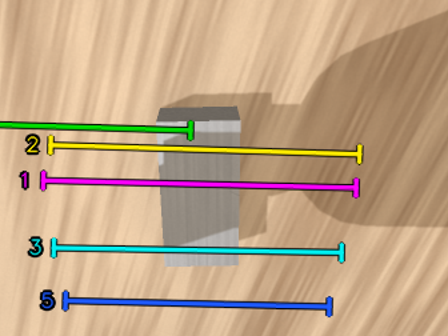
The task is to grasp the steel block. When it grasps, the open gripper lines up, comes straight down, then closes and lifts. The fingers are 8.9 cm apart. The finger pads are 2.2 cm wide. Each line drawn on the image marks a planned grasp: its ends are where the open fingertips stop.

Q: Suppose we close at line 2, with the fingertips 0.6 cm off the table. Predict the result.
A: It's held firmly, and lifts cleanly.
